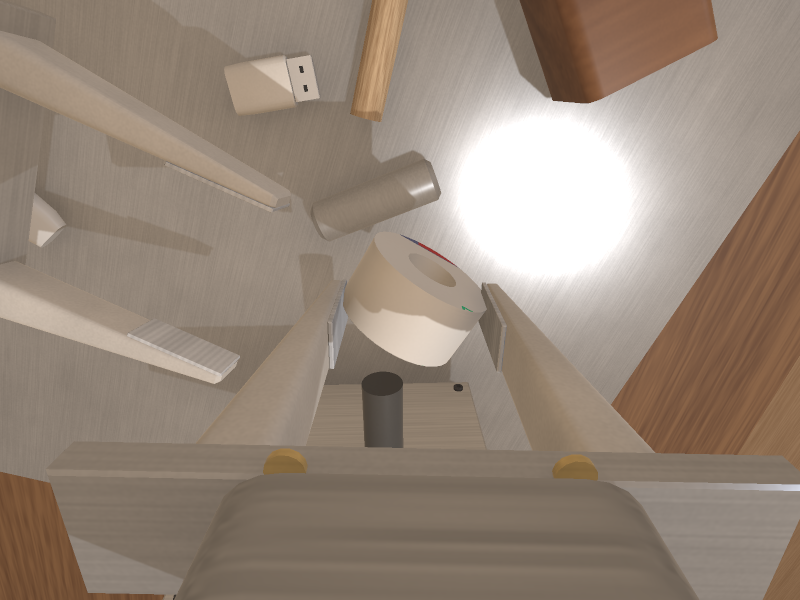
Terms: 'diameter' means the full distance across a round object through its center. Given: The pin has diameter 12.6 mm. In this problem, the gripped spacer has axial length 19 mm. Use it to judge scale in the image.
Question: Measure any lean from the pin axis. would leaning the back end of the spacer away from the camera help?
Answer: yes
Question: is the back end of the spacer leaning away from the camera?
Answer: no
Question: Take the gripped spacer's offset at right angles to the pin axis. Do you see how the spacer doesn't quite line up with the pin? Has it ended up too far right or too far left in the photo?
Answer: It's ended up too far right.
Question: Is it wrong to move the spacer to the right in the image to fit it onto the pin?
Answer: Yes
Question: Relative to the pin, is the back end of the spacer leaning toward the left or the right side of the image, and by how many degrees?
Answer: Toward the right side, 31 degrees
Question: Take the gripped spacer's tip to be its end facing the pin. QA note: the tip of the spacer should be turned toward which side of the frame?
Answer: Right
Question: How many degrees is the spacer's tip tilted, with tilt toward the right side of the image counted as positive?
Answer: -31°
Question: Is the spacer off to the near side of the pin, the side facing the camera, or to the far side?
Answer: far
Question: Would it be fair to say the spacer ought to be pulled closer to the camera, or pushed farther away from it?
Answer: pulled
